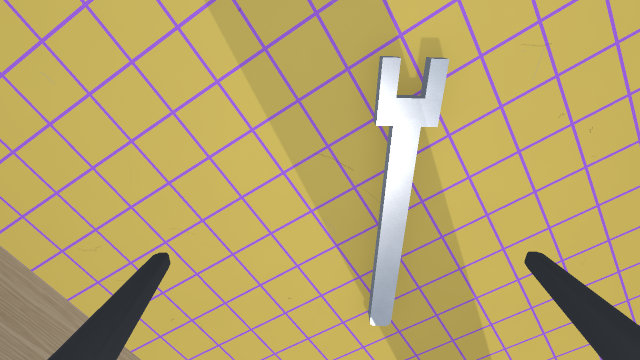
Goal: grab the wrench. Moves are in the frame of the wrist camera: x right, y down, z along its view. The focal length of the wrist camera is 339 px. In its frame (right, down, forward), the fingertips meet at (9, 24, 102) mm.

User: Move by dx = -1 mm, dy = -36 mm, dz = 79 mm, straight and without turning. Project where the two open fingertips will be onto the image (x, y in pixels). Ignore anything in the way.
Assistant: (233, 156) and (434, 156)

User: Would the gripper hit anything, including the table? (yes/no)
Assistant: no

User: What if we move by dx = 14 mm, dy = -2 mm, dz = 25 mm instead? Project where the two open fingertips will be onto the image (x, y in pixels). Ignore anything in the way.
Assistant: (236, 237) and (521, 237)

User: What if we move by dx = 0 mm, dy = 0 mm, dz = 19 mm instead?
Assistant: (193, 246) and (493, 245)

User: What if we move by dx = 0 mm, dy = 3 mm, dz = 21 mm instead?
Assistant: (195, 253) and (491, 252)

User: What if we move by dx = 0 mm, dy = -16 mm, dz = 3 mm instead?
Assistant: (173, 203) and (520, 202)

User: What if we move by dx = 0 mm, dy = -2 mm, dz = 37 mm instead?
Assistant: (209, 231) and (471, 231)

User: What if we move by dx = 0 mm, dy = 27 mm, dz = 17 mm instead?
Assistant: (191, 325) and (496, 323)

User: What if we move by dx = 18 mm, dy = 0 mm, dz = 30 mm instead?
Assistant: (250, 240) and (525, 240)
